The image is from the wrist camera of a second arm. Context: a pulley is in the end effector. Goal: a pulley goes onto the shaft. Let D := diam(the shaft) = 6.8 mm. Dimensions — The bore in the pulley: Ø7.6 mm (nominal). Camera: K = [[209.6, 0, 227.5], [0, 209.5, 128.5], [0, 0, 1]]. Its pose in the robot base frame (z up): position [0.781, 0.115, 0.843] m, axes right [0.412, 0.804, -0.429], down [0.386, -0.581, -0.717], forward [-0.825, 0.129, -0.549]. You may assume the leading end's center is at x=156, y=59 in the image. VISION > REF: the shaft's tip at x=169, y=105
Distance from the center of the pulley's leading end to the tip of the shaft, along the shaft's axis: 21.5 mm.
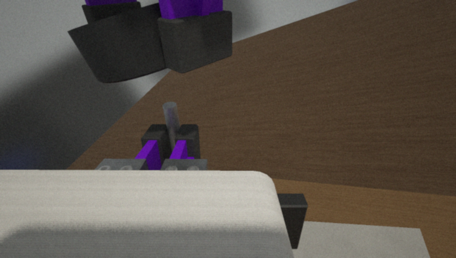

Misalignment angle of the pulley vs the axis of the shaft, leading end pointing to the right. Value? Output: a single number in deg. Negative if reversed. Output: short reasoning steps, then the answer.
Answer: Leading end at x=156, y=59
10 mm back along its center line: x=146, y=36
If it were straight, that would be at x=151, y=35
The difference has a component of 5.5 px to the left
At about 2.47 px/mm, that's 5.5 / 2.47 = 2.2 mm
Its tail end leans asin(2.2 / 10) = 13° that way, so its leading end points to the right
So: 13
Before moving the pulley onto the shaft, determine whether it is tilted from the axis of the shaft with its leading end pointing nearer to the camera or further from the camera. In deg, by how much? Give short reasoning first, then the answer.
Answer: Leading end at x=156, y=59
10 mm back along its center line: x=146, y=36
If it were straight, that would be at x=151, y=35
The difference has a component of 0.5 px further from the camera
At about 0.49 px/mm, that's 0.5 / 0.49 = 1.0 mm
Its tail end leans asin(1.0 / 10) = 6° that way, so its leading end points nearer to the camera
So: 6 degrees nearer
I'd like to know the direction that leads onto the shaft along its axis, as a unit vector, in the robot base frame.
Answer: [-0.16, -0.40, -0.90]
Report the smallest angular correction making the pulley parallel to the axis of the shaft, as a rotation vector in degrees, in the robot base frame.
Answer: [-12, 8, -1]
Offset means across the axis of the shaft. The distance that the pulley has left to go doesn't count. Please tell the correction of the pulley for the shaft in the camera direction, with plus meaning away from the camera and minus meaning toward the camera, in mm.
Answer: -4.2 mm
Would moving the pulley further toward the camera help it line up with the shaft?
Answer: Yes
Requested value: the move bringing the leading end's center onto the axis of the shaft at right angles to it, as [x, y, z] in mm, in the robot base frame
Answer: [4.3, 1.1, -1.3]
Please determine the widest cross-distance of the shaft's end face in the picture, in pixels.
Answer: 14
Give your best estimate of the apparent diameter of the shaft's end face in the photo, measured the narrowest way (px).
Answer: 6
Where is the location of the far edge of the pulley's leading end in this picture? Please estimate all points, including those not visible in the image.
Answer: x=156, y=51
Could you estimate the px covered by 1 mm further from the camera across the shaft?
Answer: 0.9
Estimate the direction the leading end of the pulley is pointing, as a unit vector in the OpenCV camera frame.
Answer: [0.25, 0.81, 0.53]
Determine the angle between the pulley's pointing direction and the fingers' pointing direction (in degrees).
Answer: 14
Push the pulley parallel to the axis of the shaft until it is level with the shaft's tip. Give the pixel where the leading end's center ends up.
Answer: x=164, y=101
